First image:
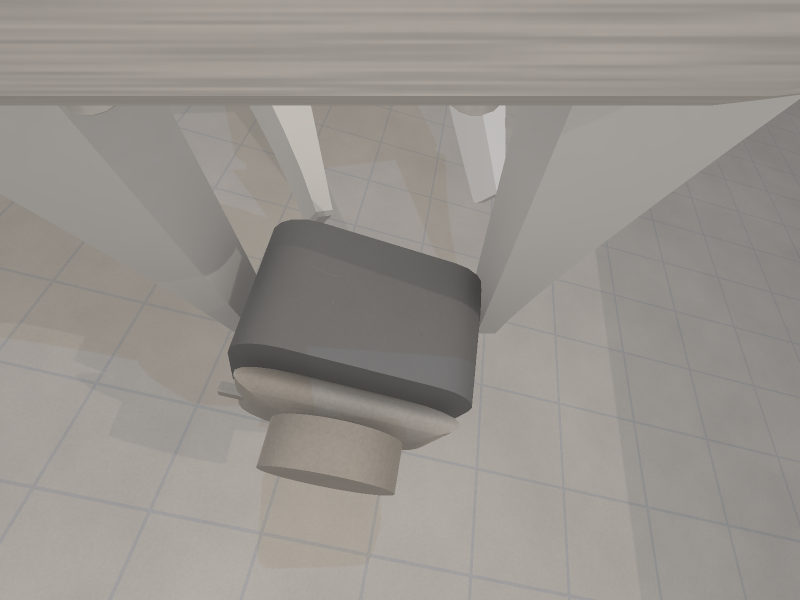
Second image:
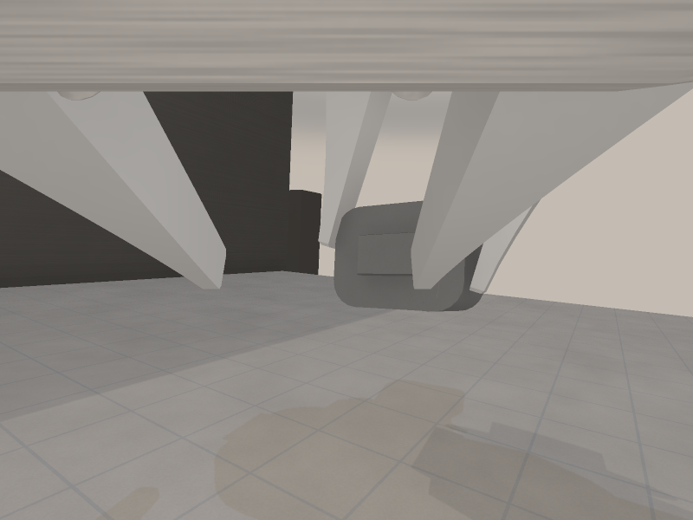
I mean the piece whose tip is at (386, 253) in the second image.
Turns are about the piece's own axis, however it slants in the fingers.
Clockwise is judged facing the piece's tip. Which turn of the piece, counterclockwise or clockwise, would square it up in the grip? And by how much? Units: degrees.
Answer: Clockwise, 16.0°
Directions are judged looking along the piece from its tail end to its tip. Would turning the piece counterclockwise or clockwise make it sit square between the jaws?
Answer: Counterclockwise
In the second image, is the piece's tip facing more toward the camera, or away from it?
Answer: Toward
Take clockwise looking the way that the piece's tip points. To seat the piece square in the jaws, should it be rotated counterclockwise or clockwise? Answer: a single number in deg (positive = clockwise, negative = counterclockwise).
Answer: -16.0
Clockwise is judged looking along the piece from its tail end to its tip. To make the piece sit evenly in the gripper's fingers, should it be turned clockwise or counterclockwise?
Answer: Counterclockwise
